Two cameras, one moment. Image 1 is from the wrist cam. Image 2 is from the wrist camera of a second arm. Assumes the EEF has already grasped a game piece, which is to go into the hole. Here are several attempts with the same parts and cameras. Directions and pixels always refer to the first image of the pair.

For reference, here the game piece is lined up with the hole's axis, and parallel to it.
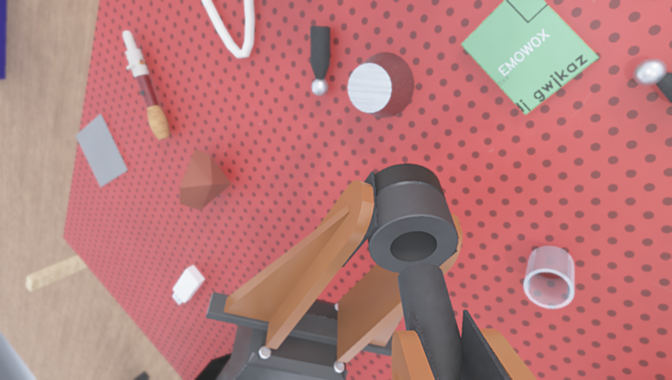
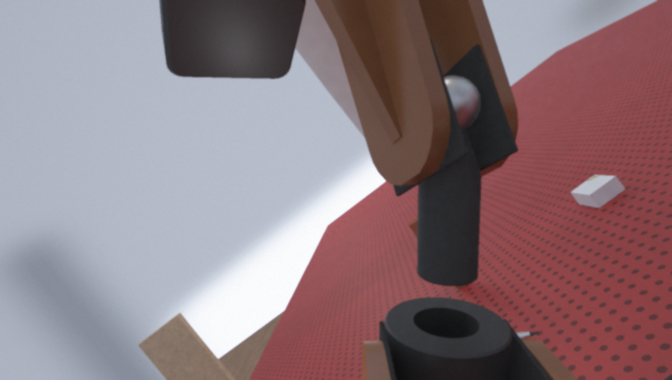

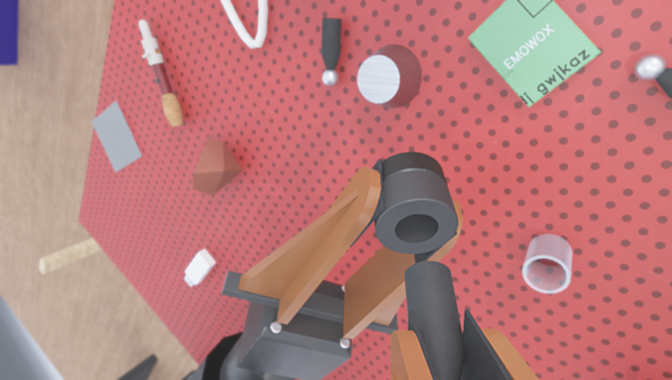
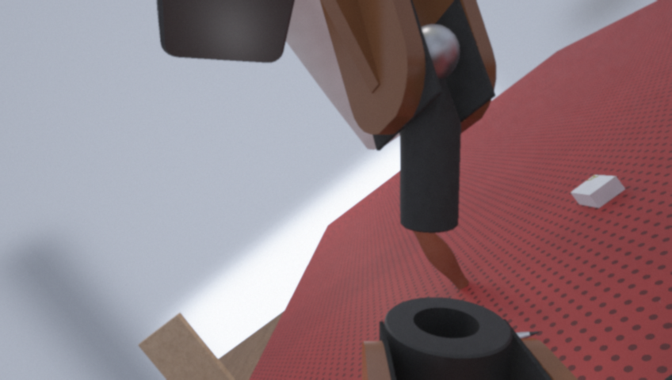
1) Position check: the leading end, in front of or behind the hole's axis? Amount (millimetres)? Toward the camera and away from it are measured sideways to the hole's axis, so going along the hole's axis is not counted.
in front, 5 mm
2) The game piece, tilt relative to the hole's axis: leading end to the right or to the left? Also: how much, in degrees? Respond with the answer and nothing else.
right, 3 degrees
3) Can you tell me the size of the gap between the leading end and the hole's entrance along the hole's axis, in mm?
20 mm

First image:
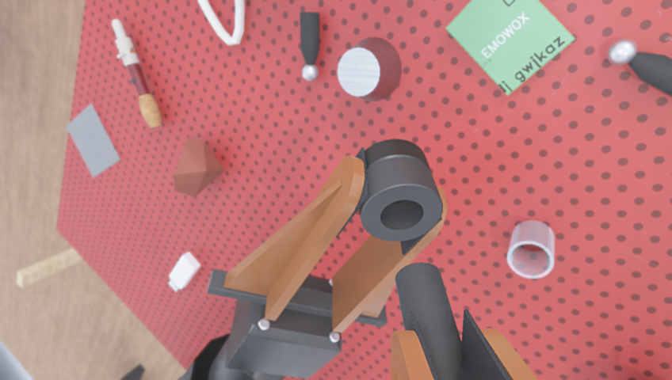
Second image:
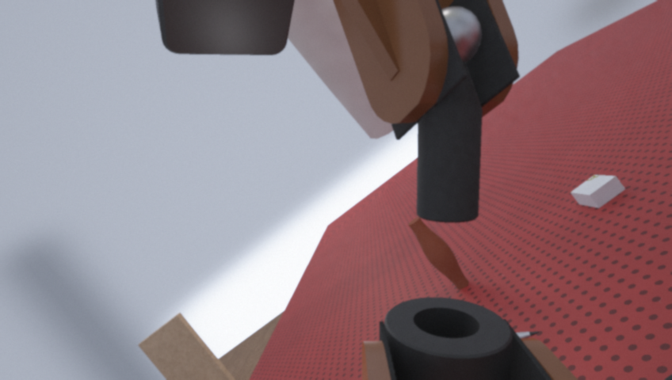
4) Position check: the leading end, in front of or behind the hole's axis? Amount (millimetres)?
0 mm
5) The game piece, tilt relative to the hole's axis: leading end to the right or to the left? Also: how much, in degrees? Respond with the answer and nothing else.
0 degrees
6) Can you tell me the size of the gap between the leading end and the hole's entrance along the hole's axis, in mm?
22 mm

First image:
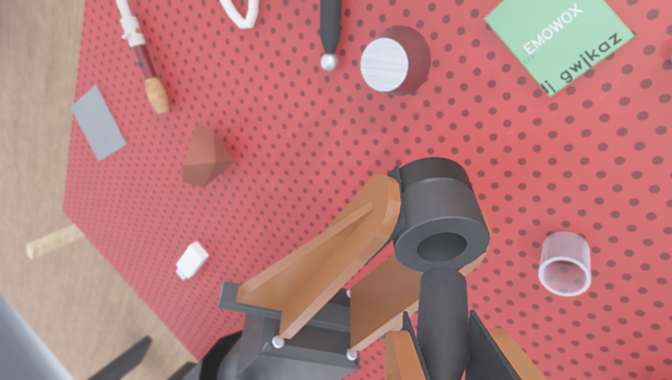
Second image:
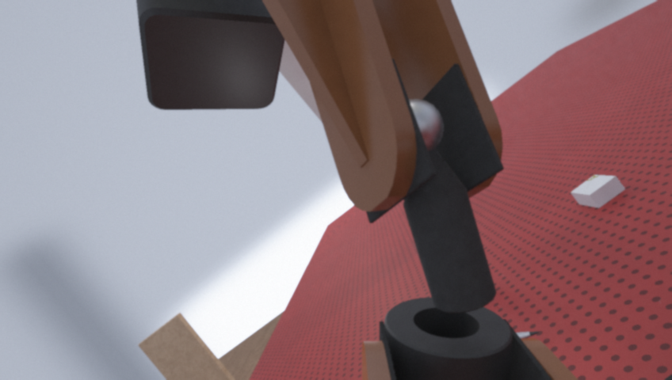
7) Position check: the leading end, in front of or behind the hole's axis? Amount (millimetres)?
behind, 5 mm
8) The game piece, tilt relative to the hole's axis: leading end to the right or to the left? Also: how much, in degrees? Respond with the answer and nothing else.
right, 10 degrees
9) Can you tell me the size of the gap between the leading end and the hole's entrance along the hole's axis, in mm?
7 mm

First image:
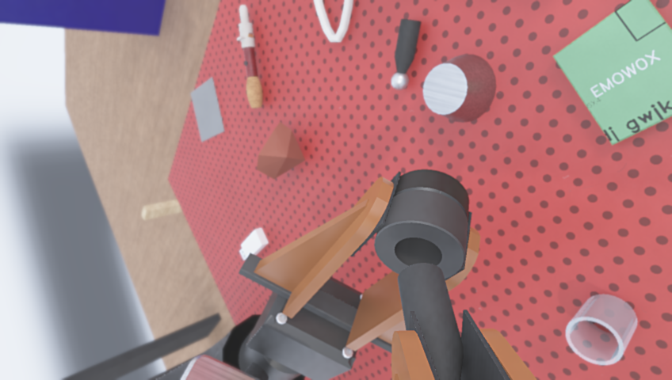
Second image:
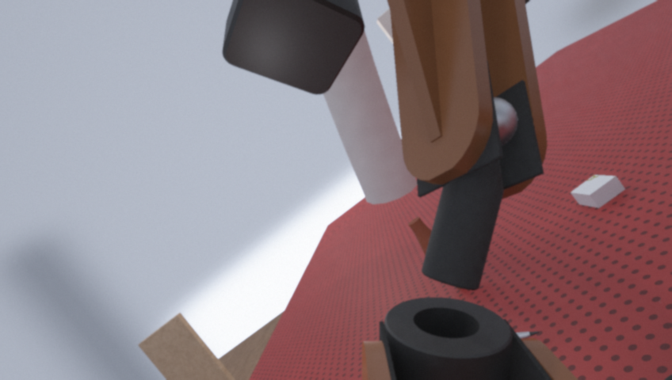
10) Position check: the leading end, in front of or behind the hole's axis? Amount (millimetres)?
in front, 1 mm
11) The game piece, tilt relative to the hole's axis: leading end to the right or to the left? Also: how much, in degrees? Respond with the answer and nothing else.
left, 18 degrees
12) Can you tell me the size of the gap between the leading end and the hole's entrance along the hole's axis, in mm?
8 mm
